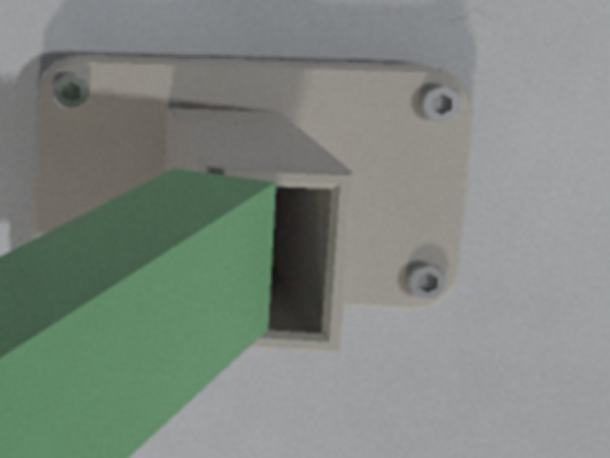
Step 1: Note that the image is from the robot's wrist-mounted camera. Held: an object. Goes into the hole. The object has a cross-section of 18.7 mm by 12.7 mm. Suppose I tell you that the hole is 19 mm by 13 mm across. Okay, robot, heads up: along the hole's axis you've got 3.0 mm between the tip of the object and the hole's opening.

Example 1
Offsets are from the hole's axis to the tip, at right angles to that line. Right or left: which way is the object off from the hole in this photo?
It's off to the left.
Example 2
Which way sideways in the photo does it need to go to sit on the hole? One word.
right
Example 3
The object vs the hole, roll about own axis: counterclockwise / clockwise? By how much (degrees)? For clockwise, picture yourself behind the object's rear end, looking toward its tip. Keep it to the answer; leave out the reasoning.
0 deg
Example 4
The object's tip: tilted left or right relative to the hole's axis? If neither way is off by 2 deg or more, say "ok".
Right
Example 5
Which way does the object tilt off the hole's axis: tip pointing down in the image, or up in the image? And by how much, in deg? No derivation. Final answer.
Up, 2 deg
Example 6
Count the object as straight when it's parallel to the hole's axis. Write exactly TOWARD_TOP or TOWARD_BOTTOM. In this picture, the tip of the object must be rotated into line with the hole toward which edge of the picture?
TOWARD_BOTTOM
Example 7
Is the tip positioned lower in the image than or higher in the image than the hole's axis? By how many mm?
Higher, 2.3 mm
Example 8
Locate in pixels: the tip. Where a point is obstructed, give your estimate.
(221, 246)
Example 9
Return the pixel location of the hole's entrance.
(274, 260)
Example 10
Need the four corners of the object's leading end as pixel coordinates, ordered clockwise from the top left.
(179, 172), (272, 185), (264, 323), (173, 305)
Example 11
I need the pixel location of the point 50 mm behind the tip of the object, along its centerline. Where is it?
(40, 372)
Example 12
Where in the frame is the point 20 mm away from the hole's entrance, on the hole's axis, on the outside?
(307, 309)
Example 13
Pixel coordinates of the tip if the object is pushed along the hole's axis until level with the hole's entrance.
(218, 240)
